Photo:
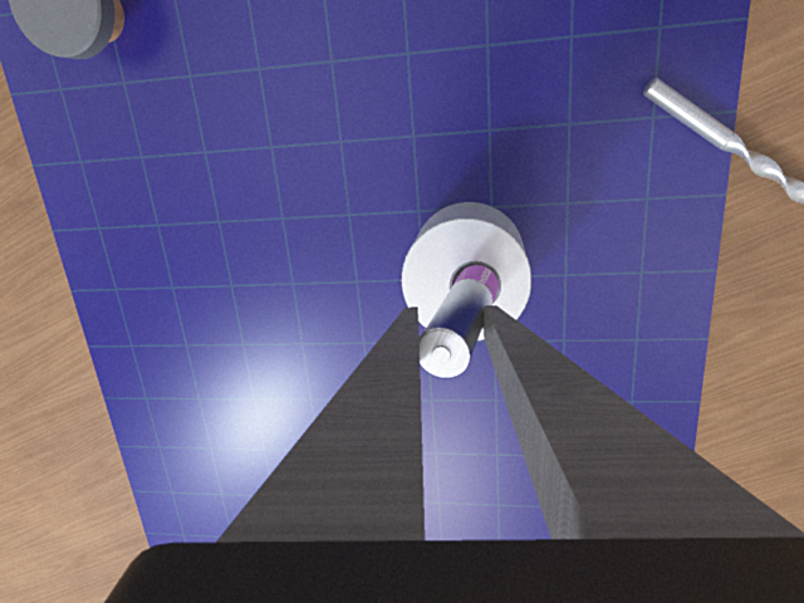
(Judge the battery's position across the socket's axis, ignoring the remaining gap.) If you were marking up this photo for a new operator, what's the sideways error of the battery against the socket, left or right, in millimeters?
Right, 1.2 mm
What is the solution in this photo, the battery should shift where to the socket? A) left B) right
A
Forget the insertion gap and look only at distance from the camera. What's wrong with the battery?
Too close to the camera.
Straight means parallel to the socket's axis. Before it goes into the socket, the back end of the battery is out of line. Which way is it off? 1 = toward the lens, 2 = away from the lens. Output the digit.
2
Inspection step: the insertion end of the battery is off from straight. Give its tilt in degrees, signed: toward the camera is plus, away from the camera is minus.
3.5°
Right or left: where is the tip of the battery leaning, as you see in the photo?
right
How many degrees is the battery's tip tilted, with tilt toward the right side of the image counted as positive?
9.6°
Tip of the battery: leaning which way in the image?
Right
